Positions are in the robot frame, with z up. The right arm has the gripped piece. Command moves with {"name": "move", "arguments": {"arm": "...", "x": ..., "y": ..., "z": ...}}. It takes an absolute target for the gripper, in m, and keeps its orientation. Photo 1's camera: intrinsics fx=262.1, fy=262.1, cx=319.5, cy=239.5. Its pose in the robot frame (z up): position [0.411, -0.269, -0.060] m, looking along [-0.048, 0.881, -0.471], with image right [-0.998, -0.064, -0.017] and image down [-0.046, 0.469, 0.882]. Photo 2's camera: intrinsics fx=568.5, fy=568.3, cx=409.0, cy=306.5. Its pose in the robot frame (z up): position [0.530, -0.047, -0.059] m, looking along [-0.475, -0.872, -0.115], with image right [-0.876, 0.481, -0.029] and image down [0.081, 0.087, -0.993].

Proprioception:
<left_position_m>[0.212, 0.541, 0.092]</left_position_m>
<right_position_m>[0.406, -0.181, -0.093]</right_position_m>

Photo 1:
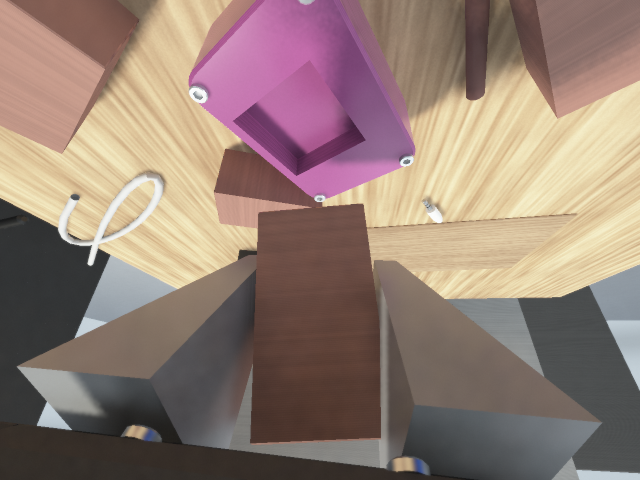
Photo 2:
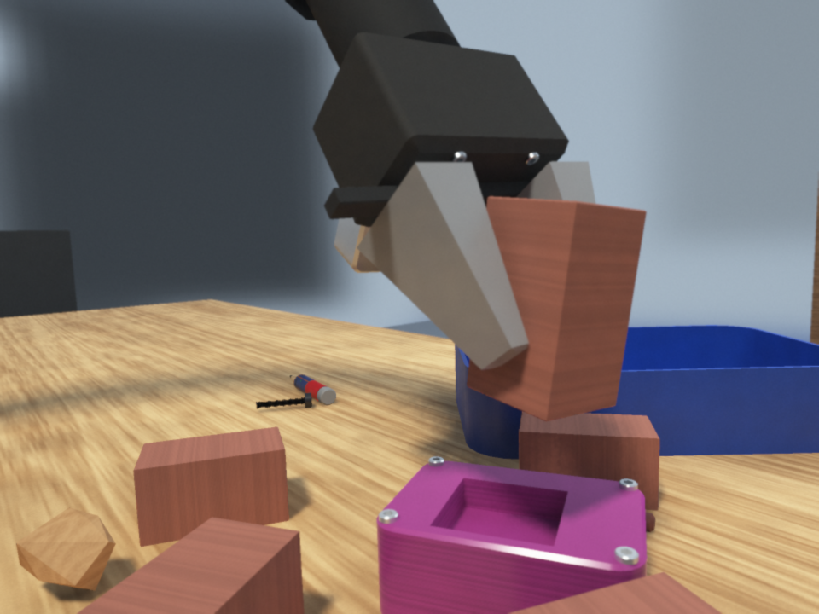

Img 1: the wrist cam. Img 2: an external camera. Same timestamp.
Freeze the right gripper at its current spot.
{"name": "move", "arguments": {"arm": "right", "x": 0.406, "y": -0.181, "z": -0.093}}

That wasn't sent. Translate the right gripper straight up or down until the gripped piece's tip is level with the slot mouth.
{"name": "move", "arguments": {"arm": "right", "x": 0.406, "y": -0.181, "z": -0.133}}
